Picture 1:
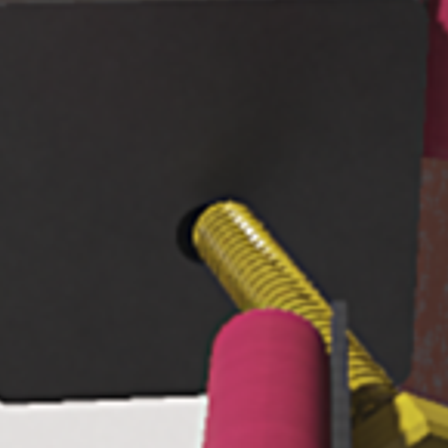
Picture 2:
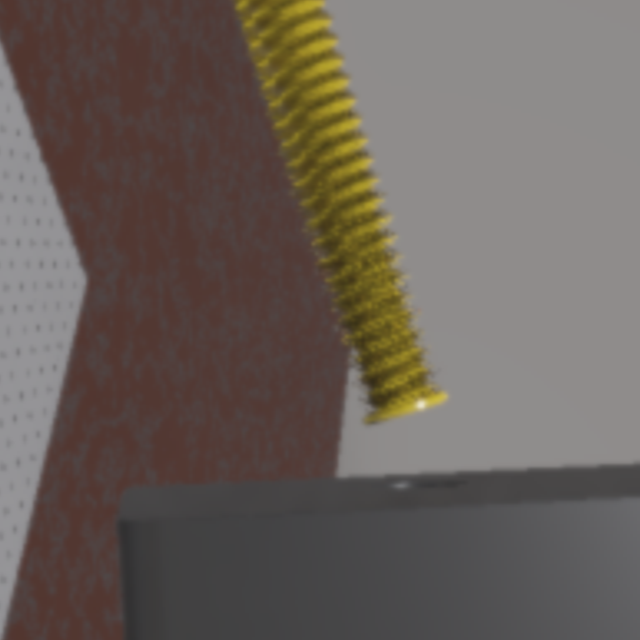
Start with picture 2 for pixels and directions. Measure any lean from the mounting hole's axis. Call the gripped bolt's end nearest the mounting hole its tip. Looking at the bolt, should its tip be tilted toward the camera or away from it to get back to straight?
toward

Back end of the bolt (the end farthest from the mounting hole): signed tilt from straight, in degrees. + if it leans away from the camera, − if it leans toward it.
-2°

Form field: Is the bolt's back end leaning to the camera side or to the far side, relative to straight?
The back end leans 2° to the camera side.

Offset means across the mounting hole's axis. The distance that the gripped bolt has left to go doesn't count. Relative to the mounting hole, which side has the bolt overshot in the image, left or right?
Left

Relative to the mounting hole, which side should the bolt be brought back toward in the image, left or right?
Right

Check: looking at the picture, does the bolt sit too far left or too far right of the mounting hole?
Too far left

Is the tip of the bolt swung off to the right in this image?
Yes.

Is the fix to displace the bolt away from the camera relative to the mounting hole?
Yes

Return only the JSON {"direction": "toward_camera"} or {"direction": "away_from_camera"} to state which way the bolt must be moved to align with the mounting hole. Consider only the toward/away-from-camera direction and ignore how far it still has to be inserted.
{"direction": "away_from_camera"}

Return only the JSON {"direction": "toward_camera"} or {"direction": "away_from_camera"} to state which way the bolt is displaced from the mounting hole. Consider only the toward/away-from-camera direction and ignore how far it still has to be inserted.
{"direction": "toward_camera"}
